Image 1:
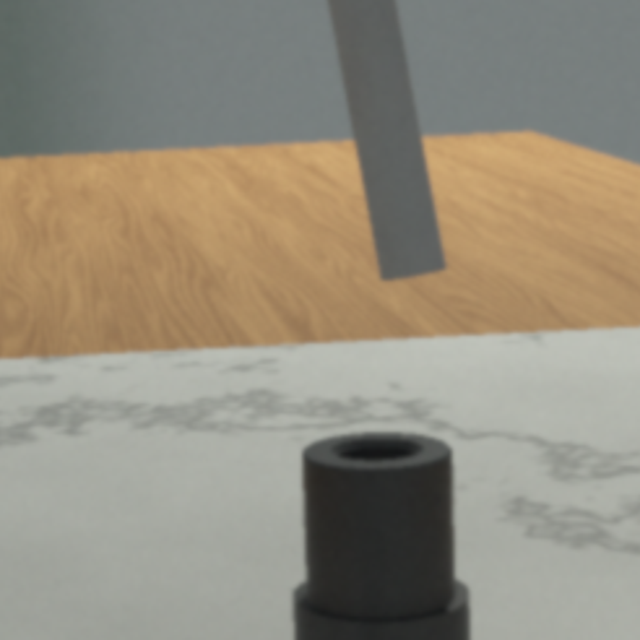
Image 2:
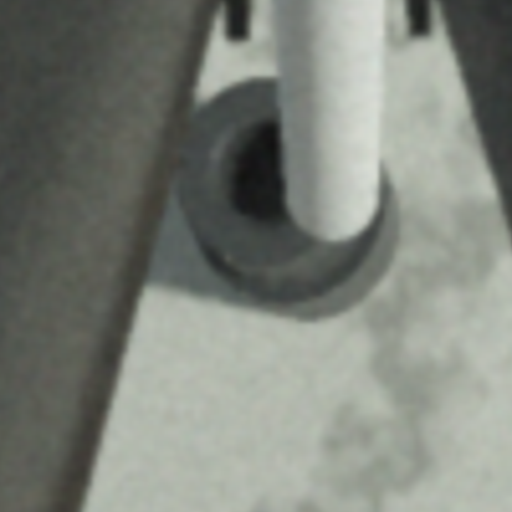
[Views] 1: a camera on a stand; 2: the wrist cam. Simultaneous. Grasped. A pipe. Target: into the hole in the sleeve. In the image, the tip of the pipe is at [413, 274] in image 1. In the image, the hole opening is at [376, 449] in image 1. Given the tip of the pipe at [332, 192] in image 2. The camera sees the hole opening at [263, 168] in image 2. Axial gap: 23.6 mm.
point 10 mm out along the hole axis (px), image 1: [374, 381]
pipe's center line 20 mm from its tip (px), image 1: [388, 141]
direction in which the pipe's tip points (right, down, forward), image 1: [0.19, 0.98, 0.06]
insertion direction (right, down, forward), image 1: [0.04, 0.98, 0.17]
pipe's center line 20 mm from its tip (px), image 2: [330, 130]
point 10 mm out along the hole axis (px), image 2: [252, 154]
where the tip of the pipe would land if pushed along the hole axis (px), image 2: [353, 223]
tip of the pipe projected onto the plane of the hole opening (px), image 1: [417, 430]
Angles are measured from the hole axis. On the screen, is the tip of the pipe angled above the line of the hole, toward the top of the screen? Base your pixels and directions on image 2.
No
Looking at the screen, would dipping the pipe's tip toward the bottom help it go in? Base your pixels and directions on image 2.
No
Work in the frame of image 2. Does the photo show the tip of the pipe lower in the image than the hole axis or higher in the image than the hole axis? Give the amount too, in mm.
lower, 6 mm
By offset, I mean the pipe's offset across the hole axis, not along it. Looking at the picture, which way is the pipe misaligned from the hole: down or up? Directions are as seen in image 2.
Down
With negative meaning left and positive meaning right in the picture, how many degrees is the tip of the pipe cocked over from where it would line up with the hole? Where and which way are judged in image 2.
-6°
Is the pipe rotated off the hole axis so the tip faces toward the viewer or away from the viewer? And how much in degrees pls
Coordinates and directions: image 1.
toward, 6°
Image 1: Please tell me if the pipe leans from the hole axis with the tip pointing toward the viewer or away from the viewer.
toward
